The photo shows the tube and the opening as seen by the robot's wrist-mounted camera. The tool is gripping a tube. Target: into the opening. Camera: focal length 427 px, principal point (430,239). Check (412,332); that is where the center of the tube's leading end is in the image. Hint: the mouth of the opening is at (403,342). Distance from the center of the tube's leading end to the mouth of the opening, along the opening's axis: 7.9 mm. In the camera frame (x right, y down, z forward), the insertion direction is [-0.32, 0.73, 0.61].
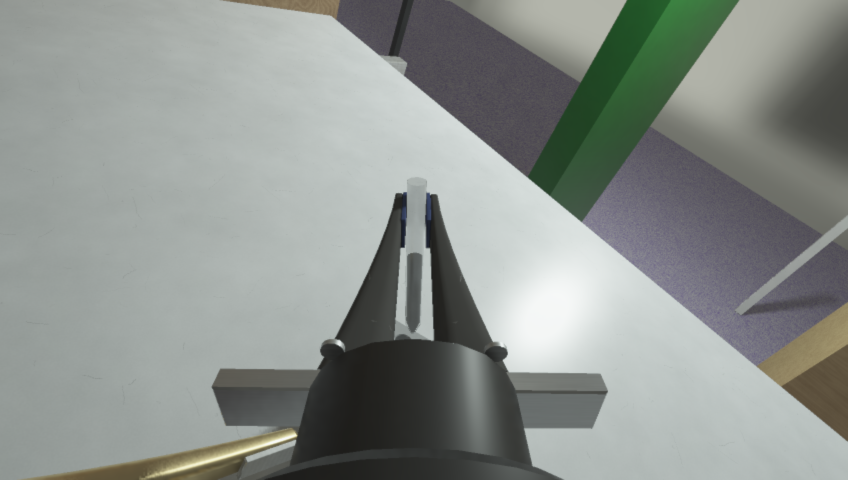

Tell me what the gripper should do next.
Tilt the tube's back end 18° right, pivoting on its leading end. Shift the tube 2 mm left and 2 mm closer to the camera. Then slide it straight in.
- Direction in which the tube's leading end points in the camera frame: [-0.04, 0.84, 0.54]
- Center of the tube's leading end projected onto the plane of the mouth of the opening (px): (408,341)
